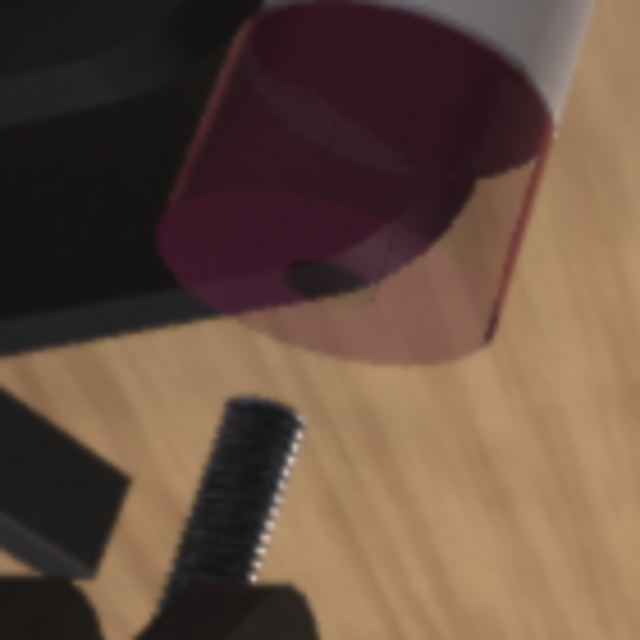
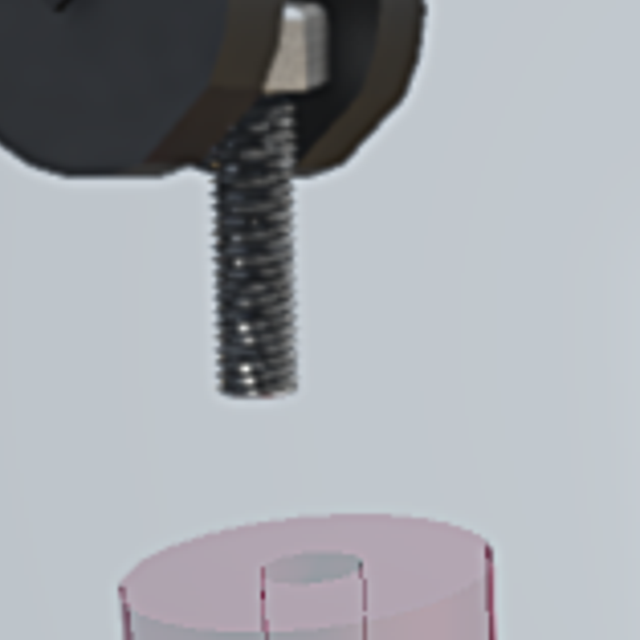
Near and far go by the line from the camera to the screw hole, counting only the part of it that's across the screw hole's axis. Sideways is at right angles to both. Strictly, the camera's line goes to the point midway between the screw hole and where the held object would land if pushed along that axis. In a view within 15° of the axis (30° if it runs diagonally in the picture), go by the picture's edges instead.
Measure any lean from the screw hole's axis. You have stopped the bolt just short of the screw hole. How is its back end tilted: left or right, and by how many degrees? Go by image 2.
Right, 2°
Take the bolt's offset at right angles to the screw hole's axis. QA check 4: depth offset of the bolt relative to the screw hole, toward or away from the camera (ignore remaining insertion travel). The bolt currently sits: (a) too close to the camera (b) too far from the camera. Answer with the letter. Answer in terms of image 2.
b
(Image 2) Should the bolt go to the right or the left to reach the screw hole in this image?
The right
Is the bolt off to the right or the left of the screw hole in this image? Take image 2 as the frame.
The left
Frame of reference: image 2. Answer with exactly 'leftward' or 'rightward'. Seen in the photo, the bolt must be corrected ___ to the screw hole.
rightward
